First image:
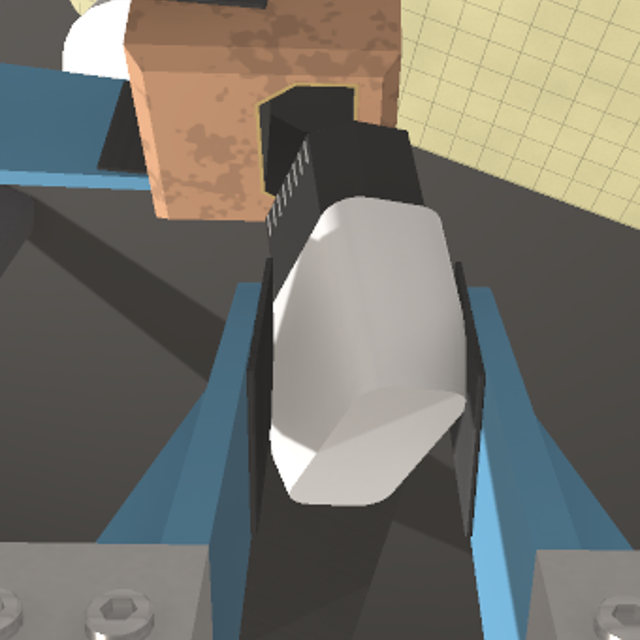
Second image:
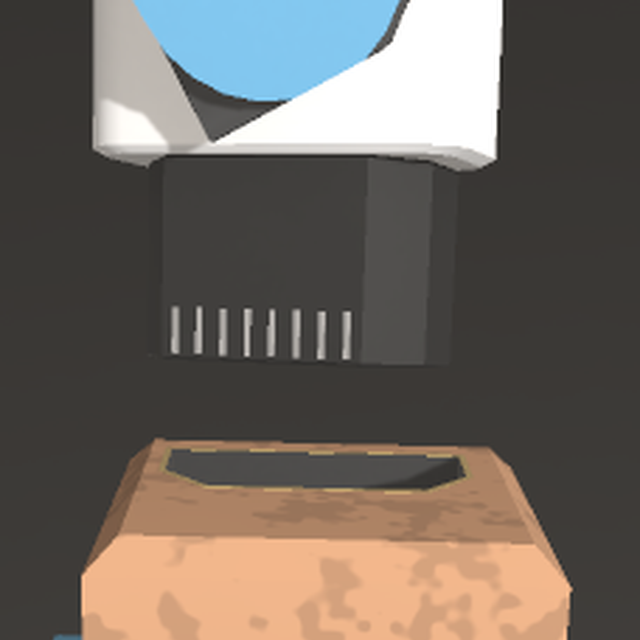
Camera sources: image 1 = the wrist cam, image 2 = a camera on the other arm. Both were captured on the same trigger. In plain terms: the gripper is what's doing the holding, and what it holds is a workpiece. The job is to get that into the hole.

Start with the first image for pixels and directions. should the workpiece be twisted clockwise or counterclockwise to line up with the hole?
counterclockwise

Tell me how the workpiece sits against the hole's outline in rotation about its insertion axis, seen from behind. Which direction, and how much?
Clockwise, 21 degrees

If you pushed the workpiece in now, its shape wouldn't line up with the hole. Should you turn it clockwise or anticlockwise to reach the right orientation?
Turn it anticlockwise.

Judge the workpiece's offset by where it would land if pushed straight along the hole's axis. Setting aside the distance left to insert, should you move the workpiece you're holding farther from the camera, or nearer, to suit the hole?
Farther

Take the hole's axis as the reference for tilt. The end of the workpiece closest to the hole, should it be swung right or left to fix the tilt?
It should be swung right.

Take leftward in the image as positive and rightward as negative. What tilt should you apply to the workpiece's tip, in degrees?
-9°

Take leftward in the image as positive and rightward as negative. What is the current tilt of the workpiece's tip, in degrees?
9°

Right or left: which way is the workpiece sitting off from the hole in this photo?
right
